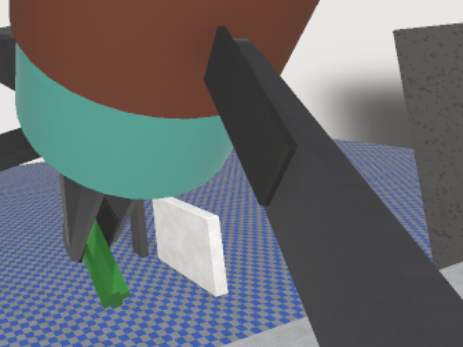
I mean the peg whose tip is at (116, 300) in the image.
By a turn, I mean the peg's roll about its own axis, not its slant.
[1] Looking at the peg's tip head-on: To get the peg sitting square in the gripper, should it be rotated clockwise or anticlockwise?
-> clockwise
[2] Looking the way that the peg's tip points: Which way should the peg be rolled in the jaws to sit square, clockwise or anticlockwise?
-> anticlockwise
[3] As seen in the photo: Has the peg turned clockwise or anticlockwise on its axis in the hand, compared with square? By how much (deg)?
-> anticlockwise, 14.8 degrees
